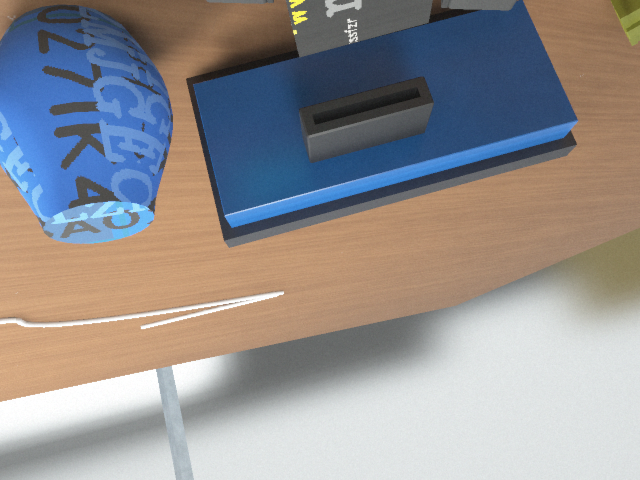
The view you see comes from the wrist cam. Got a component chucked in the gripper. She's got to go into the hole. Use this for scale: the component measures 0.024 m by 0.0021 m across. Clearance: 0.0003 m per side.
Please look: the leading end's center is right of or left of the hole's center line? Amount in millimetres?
2.0 mm left
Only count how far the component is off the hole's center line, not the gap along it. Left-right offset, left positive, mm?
2.0 mm
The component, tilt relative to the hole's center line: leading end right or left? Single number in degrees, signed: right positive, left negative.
+2
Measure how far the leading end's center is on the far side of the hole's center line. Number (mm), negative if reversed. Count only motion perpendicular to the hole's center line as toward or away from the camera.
+0.3
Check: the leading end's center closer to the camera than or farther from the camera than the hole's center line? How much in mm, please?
0.3 mm farther
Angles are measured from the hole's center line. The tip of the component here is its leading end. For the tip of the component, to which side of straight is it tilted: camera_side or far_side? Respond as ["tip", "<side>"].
["tip", "far_side"]
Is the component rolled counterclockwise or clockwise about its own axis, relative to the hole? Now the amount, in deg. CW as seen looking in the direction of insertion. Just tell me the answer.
2° clockwise
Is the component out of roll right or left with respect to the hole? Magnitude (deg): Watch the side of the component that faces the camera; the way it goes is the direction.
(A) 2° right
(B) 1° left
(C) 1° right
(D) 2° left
D
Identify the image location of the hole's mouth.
[366, 105]
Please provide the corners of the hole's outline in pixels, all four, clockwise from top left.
[311, 114], [417, 86], [420, 96], [315, 124]
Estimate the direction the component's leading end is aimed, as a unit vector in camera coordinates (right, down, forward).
[0.09, 0.18, 0.98]
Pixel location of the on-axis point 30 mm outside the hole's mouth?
[375, 15]
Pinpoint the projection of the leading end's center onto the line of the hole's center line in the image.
[372, 37]
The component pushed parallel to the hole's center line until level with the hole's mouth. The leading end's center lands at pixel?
[357, 104]
